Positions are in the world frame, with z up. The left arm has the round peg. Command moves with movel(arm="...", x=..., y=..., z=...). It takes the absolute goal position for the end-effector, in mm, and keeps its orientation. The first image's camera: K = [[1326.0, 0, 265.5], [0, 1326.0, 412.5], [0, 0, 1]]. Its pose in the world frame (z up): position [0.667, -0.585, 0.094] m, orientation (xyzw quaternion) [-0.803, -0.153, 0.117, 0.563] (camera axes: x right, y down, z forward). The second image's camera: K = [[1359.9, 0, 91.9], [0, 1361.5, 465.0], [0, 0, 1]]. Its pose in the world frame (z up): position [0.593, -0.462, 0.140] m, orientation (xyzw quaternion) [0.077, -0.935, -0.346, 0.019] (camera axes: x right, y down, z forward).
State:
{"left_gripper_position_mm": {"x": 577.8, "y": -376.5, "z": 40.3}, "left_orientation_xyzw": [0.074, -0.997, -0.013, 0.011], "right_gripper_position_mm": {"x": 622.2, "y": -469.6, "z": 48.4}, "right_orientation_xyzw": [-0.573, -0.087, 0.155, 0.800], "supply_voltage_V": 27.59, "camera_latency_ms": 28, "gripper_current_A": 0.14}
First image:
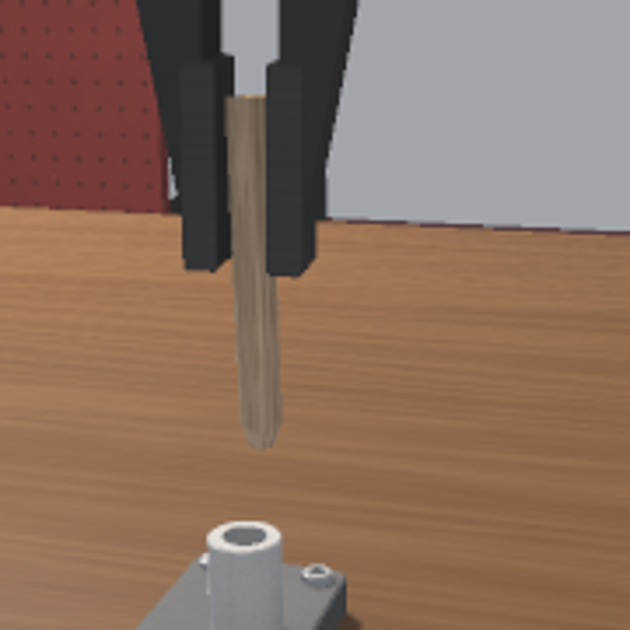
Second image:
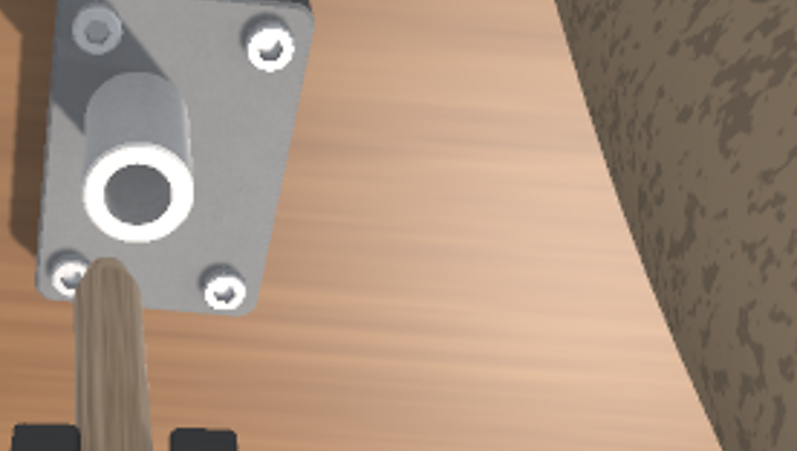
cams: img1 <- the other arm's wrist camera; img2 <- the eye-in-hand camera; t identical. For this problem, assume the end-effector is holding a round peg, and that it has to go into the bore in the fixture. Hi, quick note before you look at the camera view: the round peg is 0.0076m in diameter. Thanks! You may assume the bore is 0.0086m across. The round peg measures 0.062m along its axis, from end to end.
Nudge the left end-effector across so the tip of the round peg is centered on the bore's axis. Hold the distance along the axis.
movel(arm="left", x=574.1, y=-376.8, z=40.3)

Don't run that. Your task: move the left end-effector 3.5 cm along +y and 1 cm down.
movel(arm="left", x=577.8, y=-341.5, z=30.3)
